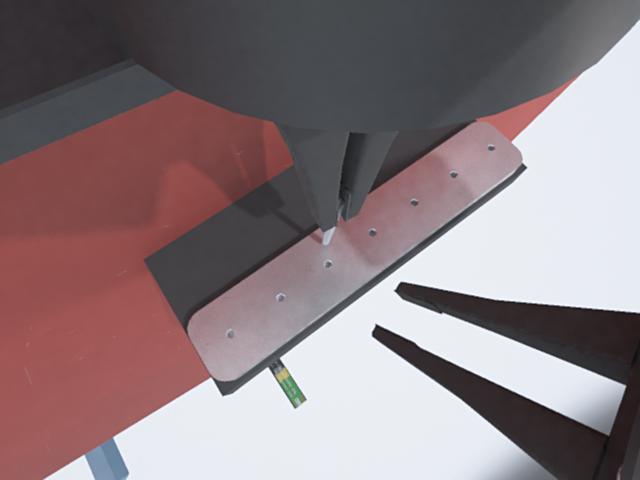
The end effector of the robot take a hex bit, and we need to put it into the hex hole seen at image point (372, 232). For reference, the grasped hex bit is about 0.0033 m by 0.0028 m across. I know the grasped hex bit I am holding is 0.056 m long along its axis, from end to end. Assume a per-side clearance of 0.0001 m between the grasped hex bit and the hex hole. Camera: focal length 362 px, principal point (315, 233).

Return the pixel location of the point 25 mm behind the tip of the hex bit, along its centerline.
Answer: (330, 227)
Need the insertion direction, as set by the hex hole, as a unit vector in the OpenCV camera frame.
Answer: [0.02, 0.35, 0.93]
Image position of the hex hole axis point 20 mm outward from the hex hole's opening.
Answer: (378, 216)
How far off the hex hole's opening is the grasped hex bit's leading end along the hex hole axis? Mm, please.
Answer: 4.2 mm
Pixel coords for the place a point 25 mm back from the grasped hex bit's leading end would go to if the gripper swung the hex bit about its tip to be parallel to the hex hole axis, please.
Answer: (325, 221)
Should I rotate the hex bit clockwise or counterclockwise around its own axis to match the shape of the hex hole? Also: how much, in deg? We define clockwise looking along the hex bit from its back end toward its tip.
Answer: Hard to tell from this view: somewhere between 22° clockwise and 15° counterclockwise. I'd look again from closer, or from another side.
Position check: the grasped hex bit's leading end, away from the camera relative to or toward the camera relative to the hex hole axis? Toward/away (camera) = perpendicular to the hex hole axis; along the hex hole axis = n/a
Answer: Toward
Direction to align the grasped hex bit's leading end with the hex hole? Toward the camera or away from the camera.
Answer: Away
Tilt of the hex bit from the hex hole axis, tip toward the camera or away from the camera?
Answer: Away
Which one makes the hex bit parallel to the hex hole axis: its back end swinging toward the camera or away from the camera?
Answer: Away
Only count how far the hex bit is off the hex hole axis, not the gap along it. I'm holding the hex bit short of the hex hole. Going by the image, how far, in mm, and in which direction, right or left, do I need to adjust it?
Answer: 21.0 mm, right
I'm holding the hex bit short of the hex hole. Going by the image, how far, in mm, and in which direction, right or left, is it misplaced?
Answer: 21.0 mm, left
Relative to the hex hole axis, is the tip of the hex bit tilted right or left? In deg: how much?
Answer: 6° left
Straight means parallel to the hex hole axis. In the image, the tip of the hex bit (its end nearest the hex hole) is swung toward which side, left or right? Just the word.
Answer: left
